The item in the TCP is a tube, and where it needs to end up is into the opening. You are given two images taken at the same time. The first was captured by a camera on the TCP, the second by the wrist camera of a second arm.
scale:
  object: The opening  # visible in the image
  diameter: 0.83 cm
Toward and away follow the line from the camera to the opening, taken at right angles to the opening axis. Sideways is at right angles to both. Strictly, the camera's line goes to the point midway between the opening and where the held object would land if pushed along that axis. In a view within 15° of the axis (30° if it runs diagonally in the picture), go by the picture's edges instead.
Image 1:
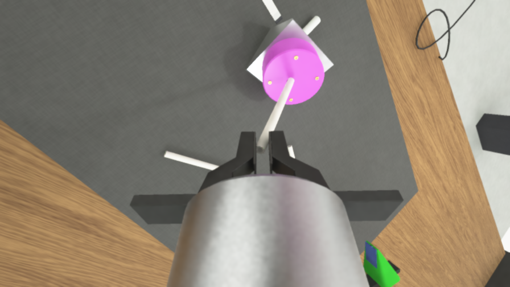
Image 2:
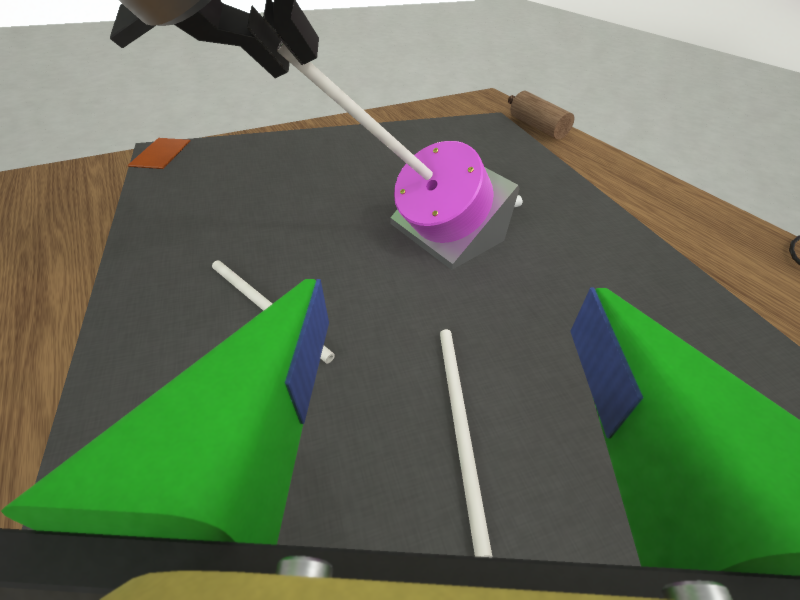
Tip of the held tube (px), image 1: (290, 80)
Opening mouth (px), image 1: (290, 81)
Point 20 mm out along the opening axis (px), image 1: (292, 92)
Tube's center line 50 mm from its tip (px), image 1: (280, 103)
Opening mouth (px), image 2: (431, 185)
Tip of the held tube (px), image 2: (428, 175)
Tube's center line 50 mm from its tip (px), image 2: (375, 128)
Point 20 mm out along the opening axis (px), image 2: (420, 168)
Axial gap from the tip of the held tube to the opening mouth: 5 mm
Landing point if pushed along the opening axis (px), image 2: (431, 179)
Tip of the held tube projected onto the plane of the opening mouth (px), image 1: (290, 78)
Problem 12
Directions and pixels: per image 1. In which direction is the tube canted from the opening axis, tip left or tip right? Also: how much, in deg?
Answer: Right, 14°
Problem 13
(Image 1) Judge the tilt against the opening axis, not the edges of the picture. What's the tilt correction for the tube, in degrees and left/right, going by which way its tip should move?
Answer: 14° left
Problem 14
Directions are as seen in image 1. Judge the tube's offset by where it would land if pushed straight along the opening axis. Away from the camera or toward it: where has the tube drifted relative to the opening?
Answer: Toward it
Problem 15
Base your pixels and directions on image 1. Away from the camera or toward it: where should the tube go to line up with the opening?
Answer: Away from it
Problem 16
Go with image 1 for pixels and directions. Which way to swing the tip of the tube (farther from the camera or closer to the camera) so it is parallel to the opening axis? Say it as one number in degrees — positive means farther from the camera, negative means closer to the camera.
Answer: -12
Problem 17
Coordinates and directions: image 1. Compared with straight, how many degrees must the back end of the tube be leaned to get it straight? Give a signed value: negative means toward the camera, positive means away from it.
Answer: +12°
